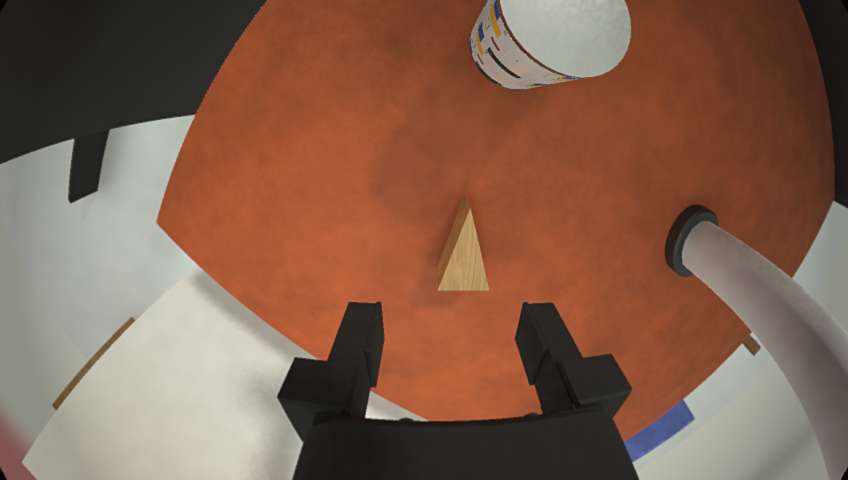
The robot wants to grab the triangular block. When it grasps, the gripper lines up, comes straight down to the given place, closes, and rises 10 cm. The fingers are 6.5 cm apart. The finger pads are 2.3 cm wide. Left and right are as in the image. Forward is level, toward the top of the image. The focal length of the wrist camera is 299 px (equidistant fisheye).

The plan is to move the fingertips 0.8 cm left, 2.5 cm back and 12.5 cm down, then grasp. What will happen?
A finger hits the triangular block on the way in.

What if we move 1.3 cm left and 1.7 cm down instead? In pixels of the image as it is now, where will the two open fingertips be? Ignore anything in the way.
[362, 299] and [486, 301]

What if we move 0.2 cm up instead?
[382, 322] and [519, 322]

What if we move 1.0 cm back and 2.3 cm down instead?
[389, 308] and [505, 308]

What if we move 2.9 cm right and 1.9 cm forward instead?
[446, 289] and [580, 286]

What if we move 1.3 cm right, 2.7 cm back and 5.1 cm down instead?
[415, 303] and [511, 303]

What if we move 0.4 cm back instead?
[383, 327] and [517, 327]

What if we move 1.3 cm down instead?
[386, 304] and [512, 305]

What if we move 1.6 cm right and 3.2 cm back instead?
[418, 367] and [535, 363]
